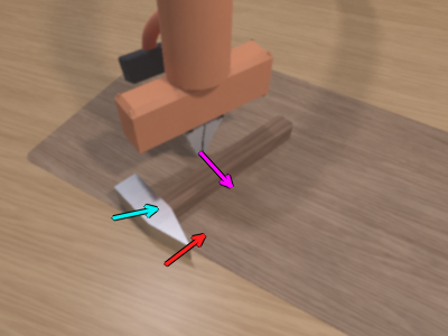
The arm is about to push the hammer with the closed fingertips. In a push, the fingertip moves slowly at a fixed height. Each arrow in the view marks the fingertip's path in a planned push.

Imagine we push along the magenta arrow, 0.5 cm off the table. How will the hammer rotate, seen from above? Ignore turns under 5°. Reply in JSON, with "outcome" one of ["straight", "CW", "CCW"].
{"outcome": "CW"}
